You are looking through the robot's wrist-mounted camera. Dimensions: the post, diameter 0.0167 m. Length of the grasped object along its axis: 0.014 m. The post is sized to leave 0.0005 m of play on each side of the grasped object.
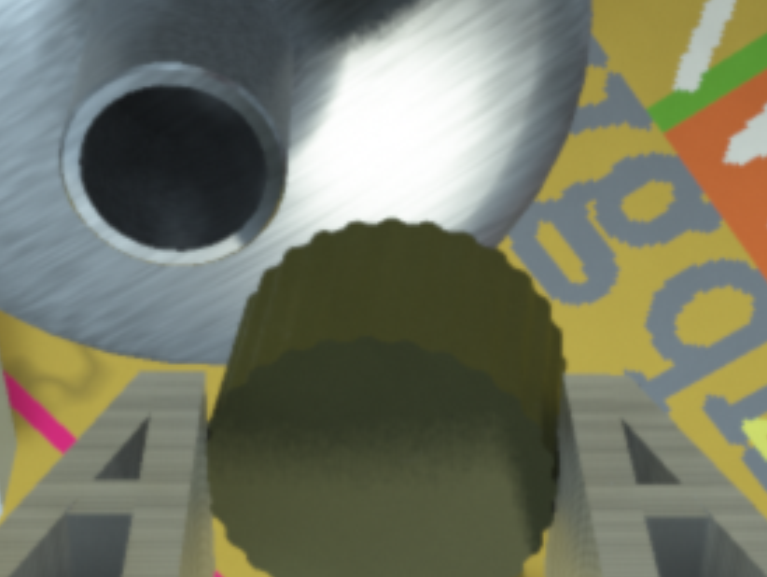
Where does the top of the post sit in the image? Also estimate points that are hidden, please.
(173, 170)
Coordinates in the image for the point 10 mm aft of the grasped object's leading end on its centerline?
(384, 447)
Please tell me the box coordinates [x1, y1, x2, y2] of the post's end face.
[58, 65, 287, 268]
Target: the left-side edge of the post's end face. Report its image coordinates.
(58, 163)
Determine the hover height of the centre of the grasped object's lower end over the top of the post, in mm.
12.9
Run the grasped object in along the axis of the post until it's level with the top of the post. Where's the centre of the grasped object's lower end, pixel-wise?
(397, 263)
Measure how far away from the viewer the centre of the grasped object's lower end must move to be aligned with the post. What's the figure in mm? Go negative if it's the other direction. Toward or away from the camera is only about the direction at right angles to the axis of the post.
-6.7
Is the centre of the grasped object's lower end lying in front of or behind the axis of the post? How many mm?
6.7 mm behind
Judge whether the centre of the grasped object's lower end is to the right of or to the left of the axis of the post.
Right
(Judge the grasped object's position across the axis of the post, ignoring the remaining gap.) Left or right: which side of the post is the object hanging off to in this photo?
right
